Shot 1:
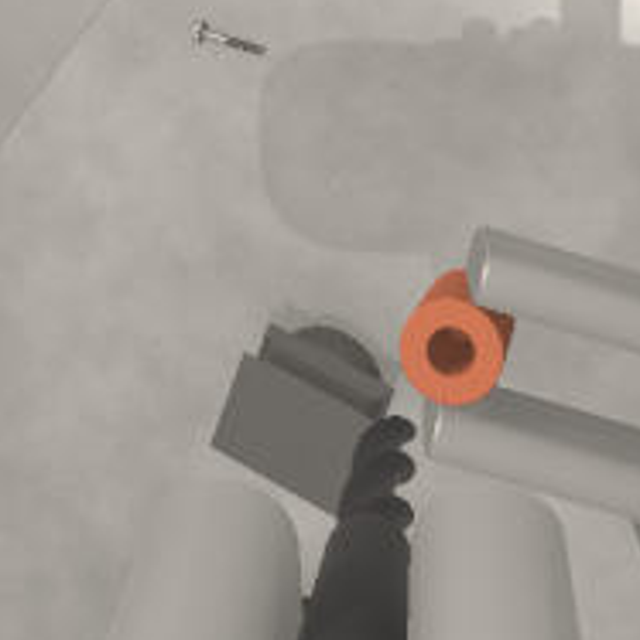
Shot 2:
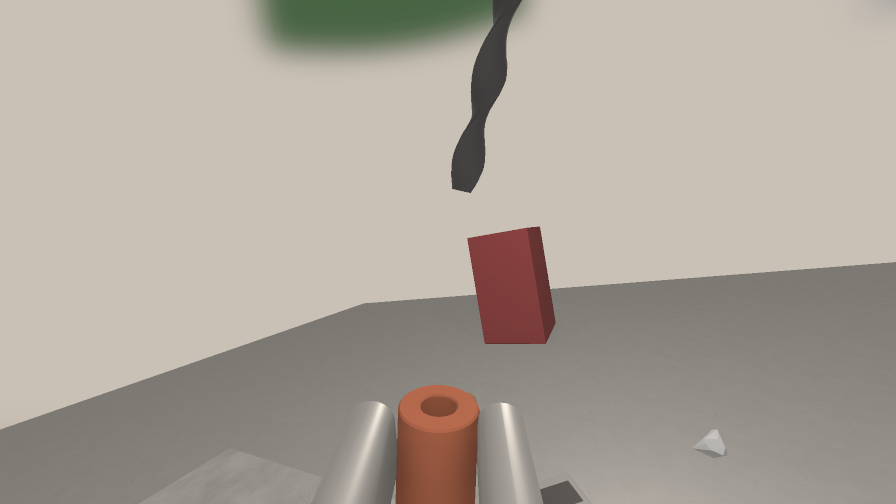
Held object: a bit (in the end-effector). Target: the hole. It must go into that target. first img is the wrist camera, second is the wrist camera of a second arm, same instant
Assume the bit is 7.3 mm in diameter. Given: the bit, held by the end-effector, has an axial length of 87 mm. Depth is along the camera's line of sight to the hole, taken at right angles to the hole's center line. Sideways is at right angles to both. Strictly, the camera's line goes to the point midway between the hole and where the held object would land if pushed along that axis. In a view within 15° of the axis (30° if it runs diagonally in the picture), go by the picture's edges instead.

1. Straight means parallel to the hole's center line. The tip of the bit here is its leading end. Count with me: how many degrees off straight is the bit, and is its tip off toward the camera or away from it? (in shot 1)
12.7 degrees, away from the camera.
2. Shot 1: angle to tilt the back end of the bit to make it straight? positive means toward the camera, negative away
-12.7°
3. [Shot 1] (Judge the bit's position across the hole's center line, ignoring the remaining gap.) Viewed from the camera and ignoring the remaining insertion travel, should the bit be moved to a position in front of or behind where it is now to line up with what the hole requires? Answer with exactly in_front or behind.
behind
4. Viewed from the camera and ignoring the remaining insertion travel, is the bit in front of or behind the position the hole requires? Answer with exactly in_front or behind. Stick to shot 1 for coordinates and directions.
in_front
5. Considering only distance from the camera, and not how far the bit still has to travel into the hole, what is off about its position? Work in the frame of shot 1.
It is too close to the camera
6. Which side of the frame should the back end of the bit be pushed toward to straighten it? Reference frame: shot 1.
Left
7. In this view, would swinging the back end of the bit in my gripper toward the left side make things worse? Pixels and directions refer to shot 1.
No
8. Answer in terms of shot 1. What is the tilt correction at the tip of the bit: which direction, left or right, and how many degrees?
Right, 4.2°
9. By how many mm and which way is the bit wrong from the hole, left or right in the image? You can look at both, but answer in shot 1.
2.6 mm left
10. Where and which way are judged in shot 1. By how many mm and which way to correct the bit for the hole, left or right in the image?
2.6 mm right
